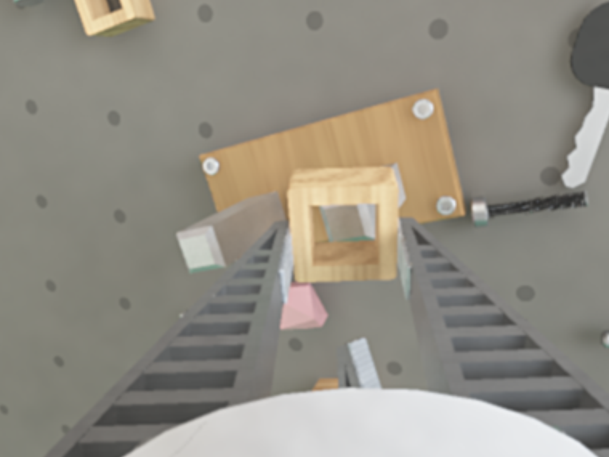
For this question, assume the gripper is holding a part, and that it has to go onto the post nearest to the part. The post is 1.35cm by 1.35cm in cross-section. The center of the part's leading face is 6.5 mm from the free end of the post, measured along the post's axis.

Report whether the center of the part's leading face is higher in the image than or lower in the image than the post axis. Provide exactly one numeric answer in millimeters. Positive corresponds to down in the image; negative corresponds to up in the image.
-4.3
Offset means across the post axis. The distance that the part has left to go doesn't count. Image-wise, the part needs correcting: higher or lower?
Lower
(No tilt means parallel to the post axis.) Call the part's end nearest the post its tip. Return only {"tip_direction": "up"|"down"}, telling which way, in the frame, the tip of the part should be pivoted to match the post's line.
{"tip_direction": "down"}
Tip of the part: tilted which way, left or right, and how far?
17.2° to the left
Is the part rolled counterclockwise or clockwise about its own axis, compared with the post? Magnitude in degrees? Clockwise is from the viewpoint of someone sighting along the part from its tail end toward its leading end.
15.9° clockwise
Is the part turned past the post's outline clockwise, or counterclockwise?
clockwise
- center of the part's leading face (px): x=343, y=213
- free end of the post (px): x=344, y=222
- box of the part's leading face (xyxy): [291, 166, 393, 257]
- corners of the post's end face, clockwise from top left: x=324, y=209, x=356, y=202, x=365, y=235, x=333, y=241
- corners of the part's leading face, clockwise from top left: x=291, y=169, x=393, y=166, x=391, y=254, x=298, y=257
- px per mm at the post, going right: 3.5
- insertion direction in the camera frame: [0.28, -0.26, 0.92]
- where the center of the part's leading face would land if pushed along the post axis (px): x=350, y=207
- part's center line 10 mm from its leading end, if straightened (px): x=331, y=224
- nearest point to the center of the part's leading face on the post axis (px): x=337, y=229
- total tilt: 19.9°
